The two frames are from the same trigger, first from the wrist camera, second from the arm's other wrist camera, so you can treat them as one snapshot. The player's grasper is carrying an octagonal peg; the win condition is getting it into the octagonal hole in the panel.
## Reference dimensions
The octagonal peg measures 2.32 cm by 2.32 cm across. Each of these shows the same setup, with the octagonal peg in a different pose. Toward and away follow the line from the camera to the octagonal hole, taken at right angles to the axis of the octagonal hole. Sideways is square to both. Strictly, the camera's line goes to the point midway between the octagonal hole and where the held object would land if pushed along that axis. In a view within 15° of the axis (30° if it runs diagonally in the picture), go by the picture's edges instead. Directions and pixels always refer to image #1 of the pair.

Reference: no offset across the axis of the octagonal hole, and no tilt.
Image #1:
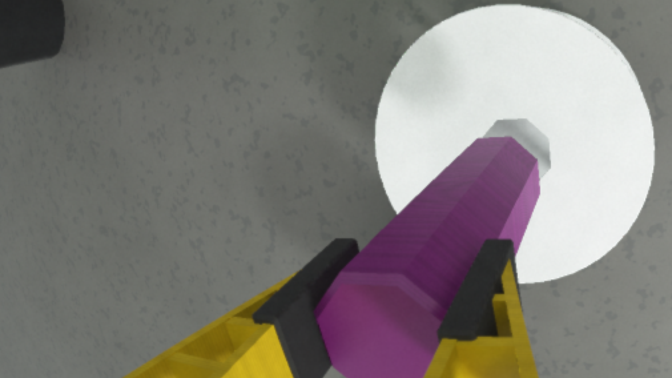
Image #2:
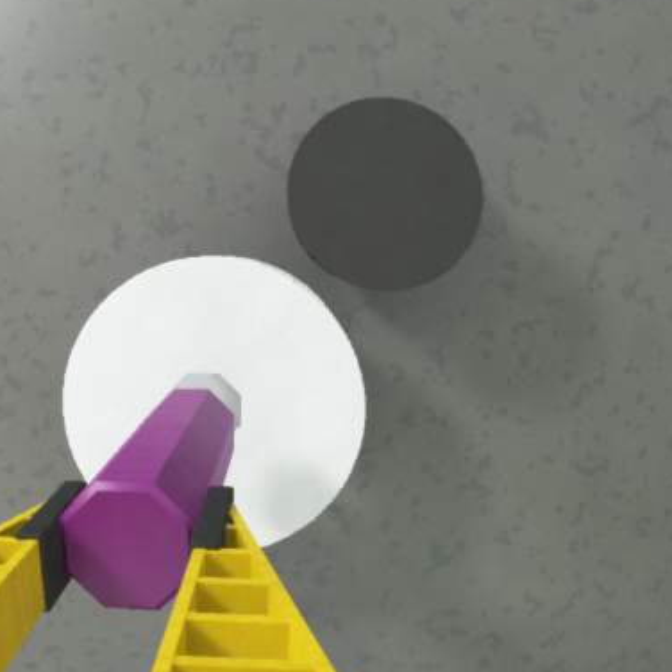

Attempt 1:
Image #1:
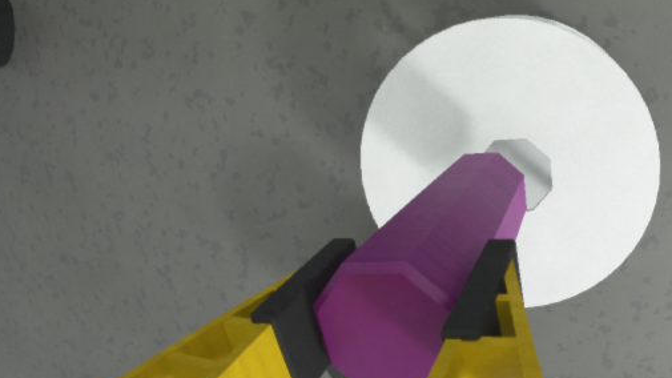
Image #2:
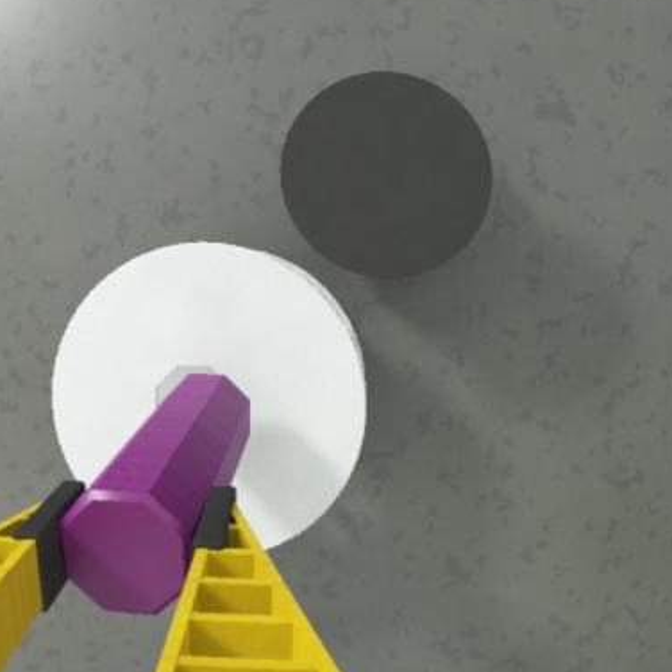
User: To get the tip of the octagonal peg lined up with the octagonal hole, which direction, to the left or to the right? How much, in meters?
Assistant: 0.0064 m right
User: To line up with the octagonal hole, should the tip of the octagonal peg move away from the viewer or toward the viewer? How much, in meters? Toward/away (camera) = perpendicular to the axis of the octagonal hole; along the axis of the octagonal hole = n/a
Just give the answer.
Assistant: 0.0029 m toward
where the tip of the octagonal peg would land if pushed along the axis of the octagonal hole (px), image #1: [491, 178]

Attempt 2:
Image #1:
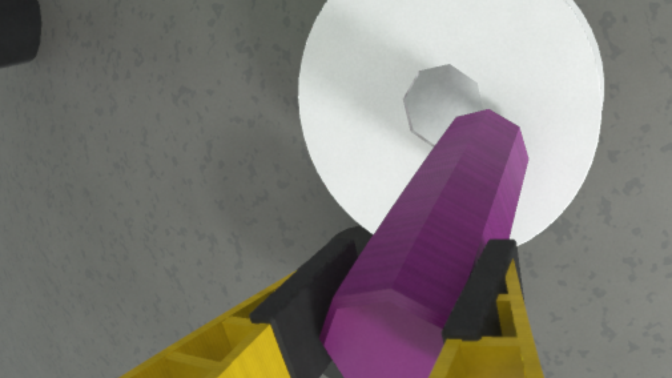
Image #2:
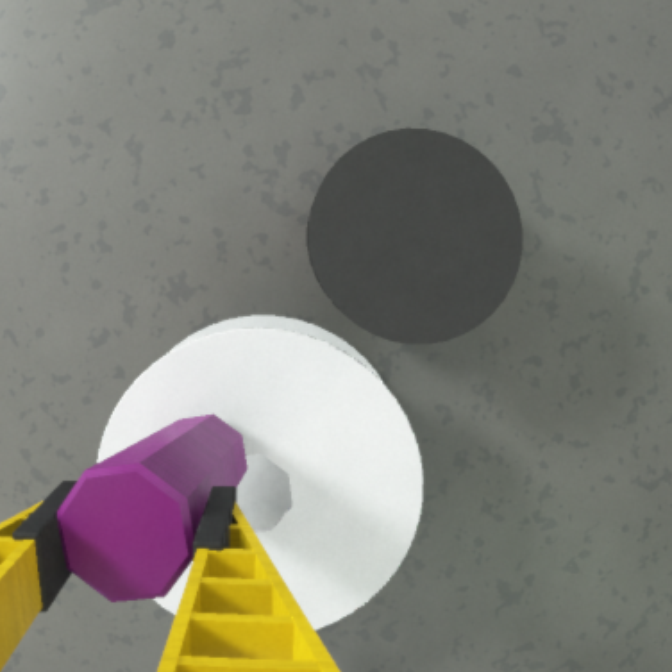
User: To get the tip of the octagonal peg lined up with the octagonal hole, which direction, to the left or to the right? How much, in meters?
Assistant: 0.0129 m left
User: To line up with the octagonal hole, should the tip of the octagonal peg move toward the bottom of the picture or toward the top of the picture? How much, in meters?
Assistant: 0.0116 m up
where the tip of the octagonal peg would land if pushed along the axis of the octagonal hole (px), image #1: [488, 147]
